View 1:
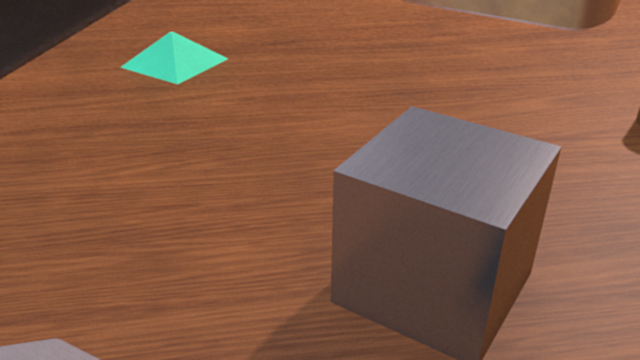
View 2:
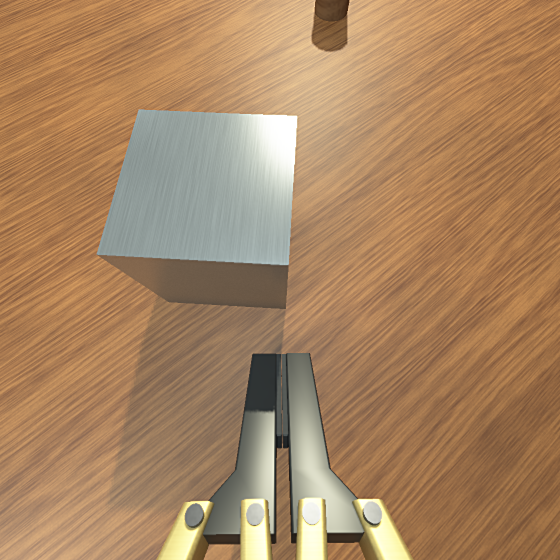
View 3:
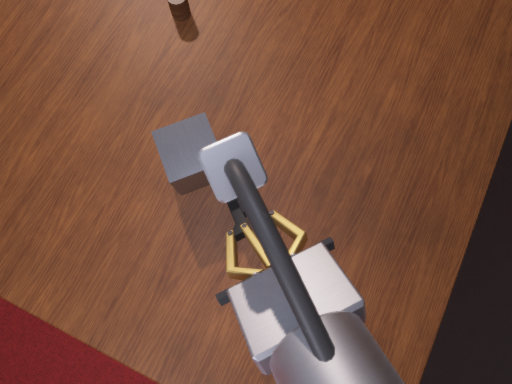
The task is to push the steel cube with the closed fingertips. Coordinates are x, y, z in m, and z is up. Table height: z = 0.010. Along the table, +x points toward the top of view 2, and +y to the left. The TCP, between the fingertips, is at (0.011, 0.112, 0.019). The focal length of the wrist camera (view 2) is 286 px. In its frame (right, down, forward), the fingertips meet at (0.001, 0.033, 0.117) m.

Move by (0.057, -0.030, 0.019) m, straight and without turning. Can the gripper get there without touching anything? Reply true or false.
false

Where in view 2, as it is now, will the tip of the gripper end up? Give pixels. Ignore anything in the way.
(352, 213)
